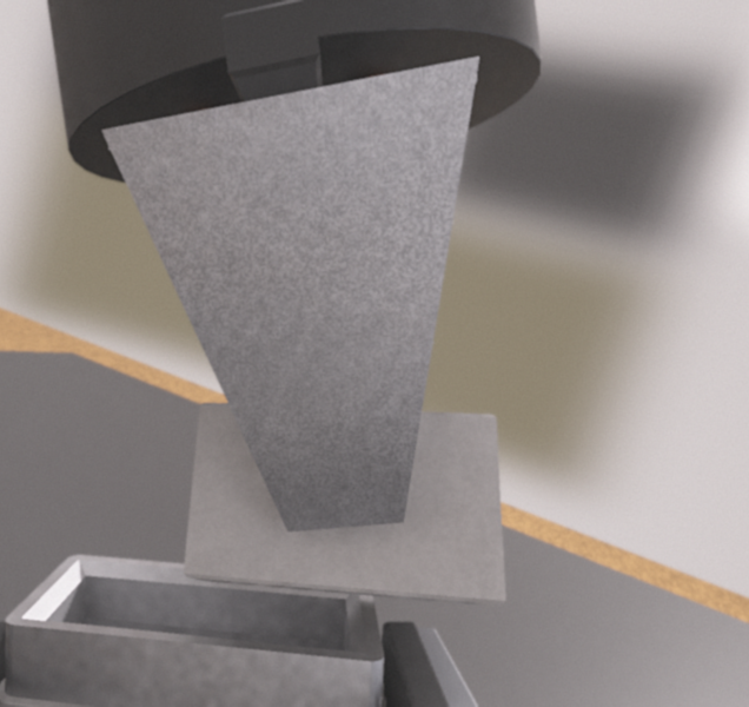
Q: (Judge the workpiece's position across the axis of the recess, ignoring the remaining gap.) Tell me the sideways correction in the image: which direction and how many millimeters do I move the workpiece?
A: Left, 20.7 mm
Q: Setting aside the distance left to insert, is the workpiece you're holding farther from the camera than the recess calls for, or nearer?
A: Nearer
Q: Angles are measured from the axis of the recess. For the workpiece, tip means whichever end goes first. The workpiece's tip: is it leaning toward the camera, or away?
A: toward
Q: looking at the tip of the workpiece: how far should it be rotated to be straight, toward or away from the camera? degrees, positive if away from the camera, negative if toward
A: +23°
